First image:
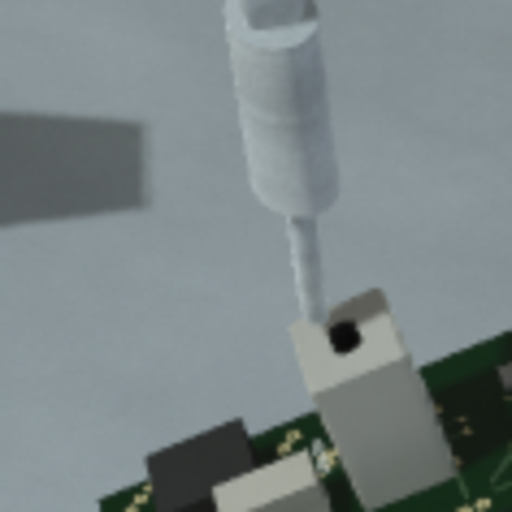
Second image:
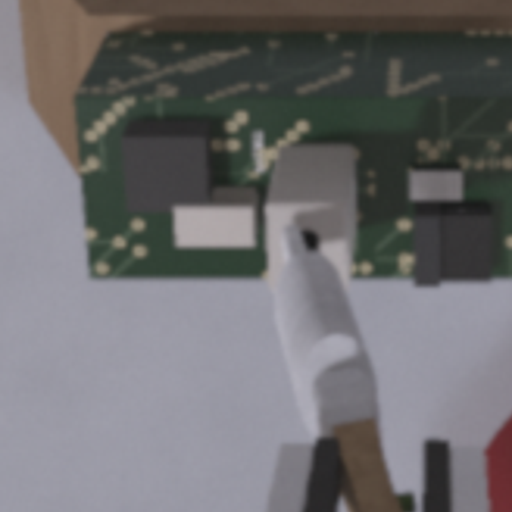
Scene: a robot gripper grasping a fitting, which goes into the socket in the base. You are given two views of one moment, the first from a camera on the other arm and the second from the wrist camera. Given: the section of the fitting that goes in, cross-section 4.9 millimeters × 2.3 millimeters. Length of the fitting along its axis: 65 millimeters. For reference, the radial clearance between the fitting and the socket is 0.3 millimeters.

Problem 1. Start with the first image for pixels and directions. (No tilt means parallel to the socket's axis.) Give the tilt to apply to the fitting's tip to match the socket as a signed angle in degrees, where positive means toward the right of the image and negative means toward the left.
+14°
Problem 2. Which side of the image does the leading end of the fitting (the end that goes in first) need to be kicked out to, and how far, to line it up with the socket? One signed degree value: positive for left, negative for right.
-14°
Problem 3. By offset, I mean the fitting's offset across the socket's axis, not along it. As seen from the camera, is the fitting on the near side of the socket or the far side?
far
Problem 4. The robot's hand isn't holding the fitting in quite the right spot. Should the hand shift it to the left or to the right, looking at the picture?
It should shift it to the right.
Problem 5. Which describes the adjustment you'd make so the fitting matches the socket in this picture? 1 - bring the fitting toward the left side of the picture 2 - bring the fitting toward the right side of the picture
2
